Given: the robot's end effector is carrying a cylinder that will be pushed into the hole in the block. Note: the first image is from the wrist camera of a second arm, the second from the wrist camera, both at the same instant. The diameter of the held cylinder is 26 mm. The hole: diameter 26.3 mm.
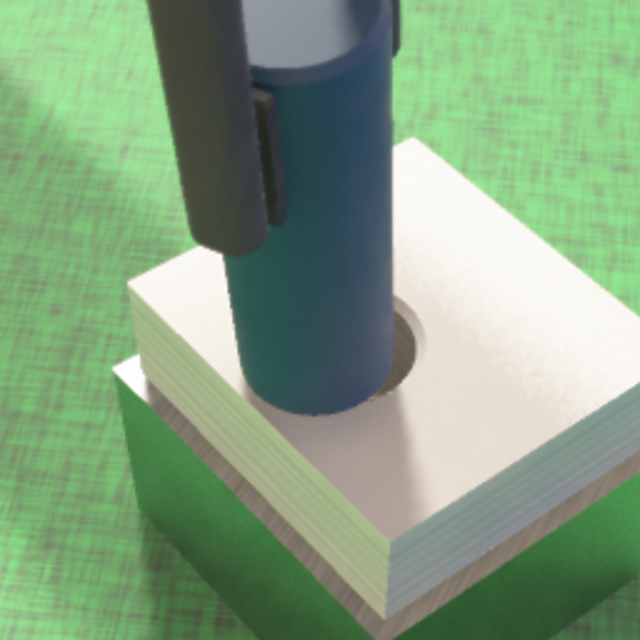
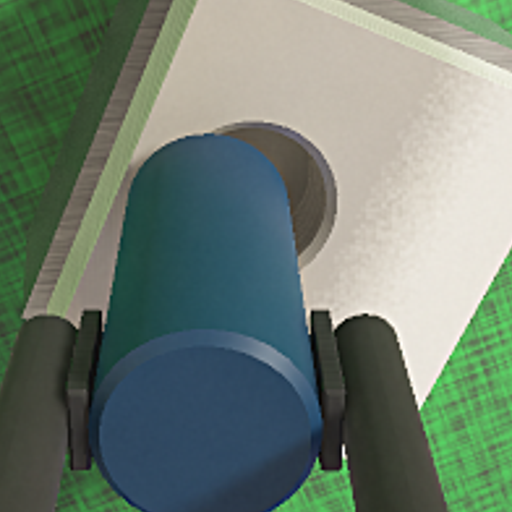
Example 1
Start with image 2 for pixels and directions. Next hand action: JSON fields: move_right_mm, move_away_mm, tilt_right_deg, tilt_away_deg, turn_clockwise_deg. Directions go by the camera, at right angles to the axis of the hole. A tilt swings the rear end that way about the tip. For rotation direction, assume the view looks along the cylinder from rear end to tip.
{"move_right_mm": 6.3, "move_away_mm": 3.0, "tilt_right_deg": 6, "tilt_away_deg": 2, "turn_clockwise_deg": 0}
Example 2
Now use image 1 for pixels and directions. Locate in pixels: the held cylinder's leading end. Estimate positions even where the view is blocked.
(317, 357)
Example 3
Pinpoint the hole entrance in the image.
(340, 340)
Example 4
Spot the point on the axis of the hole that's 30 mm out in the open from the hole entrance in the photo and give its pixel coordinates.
(343, 195)
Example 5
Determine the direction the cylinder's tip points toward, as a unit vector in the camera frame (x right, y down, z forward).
[0.01, 0.44, 0.90]
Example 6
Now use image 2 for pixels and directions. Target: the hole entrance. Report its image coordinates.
(248, 207)
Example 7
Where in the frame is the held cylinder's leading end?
(207, 207)
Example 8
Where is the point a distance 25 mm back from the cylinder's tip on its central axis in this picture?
(206, 273)
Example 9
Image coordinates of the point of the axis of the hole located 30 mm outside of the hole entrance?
(278, 286)
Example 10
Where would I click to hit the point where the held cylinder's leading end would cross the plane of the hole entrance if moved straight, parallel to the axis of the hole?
(206, 204)
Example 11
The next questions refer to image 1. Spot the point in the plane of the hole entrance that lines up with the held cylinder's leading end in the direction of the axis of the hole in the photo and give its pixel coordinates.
(317, 364)
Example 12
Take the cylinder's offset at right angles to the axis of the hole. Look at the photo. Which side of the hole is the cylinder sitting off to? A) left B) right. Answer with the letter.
A
